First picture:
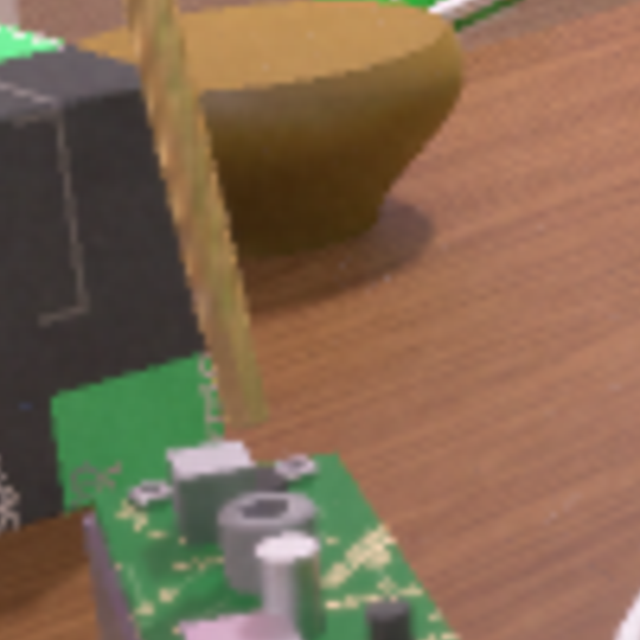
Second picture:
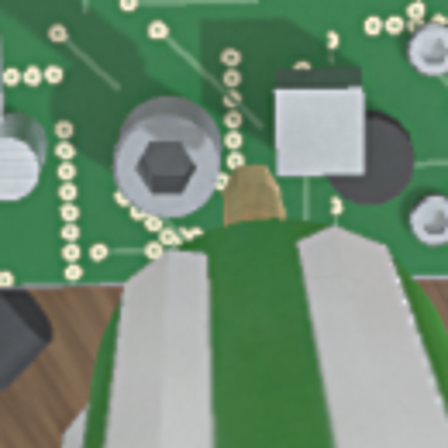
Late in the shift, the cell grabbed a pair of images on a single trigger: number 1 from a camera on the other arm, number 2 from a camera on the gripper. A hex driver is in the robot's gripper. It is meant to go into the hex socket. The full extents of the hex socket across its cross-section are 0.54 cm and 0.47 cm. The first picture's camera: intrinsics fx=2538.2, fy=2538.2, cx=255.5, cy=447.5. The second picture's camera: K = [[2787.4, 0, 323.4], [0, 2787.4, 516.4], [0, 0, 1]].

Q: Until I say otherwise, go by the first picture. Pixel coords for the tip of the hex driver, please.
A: (247, 422)
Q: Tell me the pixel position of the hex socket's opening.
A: (266, 508)
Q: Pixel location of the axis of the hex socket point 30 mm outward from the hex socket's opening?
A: (232, 202)
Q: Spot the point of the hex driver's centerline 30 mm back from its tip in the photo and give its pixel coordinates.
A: (177, 122)
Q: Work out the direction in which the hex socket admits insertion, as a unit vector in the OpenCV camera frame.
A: [0.10, 0.93, 0.35]
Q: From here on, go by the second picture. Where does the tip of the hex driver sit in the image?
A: (251, 188)
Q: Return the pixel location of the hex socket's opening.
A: (165, 168)
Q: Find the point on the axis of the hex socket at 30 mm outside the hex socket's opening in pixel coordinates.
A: (145, 275)
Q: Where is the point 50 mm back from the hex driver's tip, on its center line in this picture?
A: (266, 318)
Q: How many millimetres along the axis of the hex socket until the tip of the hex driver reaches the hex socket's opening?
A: 6.1 mm
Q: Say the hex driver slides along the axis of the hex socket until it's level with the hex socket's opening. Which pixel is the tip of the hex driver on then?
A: (252, 168)
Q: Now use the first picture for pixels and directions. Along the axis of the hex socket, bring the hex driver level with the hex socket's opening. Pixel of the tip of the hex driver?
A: (254, 481)
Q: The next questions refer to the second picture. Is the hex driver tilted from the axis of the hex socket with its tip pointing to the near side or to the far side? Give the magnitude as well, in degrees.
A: far side, 6°
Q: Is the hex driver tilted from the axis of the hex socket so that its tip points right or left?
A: left
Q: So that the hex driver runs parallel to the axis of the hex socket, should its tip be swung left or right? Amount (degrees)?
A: right, 2°
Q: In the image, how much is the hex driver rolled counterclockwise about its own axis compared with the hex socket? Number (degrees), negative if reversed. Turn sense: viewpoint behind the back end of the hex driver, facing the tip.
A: -1
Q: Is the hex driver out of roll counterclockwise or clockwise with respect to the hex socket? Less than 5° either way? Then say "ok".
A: ok
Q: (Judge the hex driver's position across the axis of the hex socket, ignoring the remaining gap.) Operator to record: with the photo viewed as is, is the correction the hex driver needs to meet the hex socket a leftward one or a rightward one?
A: Leftward
